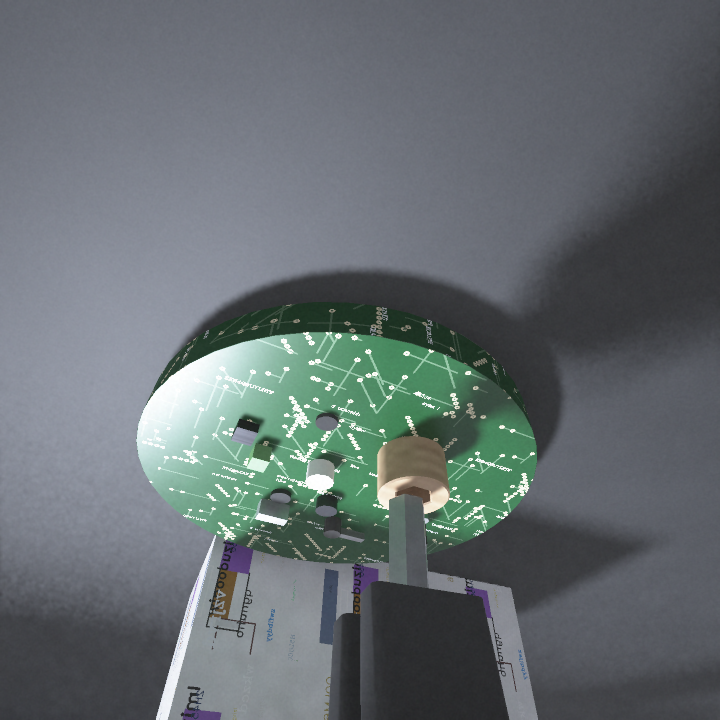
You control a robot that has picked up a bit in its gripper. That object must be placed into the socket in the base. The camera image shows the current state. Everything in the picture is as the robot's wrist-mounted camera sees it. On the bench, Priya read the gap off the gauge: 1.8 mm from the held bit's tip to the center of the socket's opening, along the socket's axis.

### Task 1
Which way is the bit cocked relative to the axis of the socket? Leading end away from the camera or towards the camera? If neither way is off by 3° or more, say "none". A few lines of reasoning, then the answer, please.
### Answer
If it were straight, the bit would be seen about 60° from end-on
It's seen about 61° from end-on
Its tail end leans 61 - 60 = 1° away from the camera, so its leading end points towards the camera
Final answer: none

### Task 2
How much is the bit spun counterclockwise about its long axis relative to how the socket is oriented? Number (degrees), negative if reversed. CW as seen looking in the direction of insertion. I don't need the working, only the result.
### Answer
+6

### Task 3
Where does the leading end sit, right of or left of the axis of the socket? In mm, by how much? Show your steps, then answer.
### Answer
Leading end at (406, 501), socket at (413, 497)
Gap along the axis ≈ 1.8 mm
Pushed straight in, it lands at (406, 495)
Its miss has a component of 7.4 px left
Scale that way ≈ 4.06 px/mm
Offset = 7.4 / 4.06 = 1.8 mm
Final answer: 1.8 mm left

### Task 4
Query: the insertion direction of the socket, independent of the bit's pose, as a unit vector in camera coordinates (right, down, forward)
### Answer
[0.02, -0.68, 0.73]

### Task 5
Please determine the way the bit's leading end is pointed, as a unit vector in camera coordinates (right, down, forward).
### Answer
[0.04, -0.69, 0.72]

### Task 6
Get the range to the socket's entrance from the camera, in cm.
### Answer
12.0 cm

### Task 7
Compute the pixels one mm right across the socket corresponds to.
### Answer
4.0

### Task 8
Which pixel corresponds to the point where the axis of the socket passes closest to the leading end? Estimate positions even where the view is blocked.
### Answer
(414, 504)
